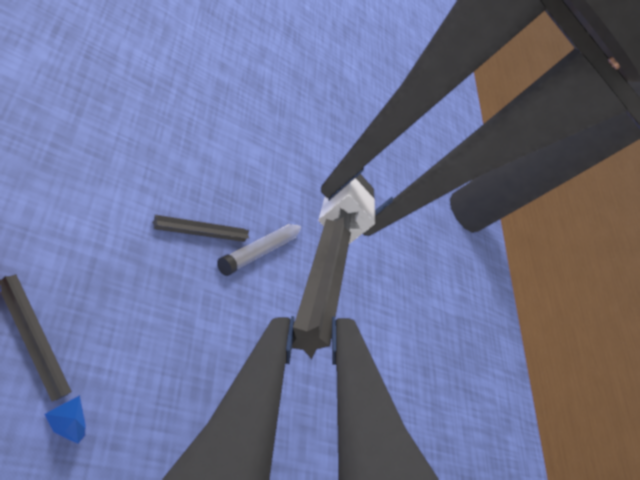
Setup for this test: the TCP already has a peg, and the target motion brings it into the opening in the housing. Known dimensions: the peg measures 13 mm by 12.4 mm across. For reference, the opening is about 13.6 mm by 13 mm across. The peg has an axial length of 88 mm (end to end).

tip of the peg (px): (336, 229)
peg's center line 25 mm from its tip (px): (330, 253)
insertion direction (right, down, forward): [0.08, -0.38, 0.92]
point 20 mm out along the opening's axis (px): (344, 238)
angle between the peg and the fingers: 9 deg
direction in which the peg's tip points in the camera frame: [0.12, -0.42, 0.90]
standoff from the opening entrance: 1.8 mm
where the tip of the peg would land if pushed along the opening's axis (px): (336, 227)

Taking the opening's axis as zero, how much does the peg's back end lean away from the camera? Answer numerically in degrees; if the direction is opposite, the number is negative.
3

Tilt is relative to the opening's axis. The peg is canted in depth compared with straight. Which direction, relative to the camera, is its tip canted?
Toward the camera

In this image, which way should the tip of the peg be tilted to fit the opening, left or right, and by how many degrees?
Left, 2 degrees

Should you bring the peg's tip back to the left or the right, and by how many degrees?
The left, 2°

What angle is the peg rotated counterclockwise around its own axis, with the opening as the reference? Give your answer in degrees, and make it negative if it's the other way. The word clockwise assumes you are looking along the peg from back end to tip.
19

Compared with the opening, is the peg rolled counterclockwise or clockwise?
counterclockwise

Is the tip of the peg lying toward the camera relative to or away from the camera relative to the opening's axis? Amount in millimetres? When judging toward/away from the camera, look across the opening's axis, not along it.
away, 3.5 mm

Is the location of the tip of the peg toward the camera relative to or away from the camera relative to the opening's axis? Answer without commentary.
away
